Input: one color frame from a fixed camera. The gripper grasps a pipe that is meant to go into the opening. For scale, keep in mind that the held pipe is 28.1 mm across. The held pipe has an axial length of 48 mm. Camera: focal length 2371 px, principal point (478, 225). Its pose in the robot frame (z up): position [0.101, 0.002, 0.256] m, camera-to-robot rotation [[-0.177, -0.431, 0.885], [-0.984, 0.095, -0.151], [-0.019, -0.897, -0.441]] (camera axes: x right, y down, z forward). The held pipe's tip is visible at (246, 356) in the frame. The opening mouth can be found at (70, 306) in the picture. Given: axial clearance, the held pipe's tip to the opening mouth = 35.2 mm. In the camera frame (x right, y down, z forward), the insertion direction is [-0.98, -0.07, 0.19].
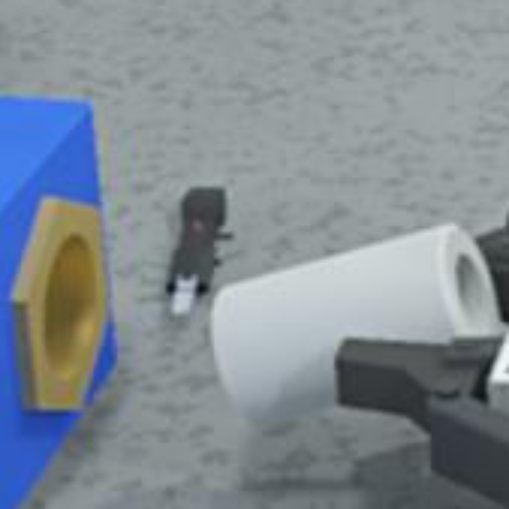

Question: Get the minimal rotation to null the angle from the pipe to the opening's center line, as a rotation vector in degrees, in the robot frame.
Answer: [19, -7, -2]

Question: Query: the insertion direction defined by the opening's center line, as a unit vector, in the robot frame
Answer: [0.37, 0.93, 0.00]

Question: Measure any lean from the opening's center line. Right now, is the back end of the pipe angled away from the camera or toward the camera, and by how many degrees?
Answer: Toward the camera, 9 degrees

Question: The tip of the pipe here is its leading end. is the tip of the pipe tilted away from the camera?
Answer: yes

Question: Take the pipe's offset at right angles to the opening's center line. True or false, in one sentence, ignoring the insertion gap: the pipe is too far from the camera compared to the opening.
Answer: True, it is too far from the camera.

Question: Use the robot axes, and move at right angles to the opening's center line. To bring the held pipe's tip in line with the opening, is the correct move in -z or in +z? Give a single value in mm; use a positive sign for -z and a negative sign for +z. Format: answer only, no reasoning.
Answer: -8.2
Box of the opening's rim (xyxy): [43, 233, 95, 378]
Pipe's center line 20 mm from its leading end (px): (339, 331)
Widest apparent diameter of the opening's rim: 145 px
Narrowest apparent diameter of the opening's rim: 51 px
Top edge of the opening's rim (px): (77, 233)
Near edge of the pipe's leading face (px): (216, 357)
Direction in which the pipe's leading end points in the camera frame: [-0.92, 0.26, 0.30]
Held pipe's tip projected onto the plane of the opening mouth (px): (75, 341)
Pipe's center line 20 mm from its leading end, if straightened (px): (346, 364)
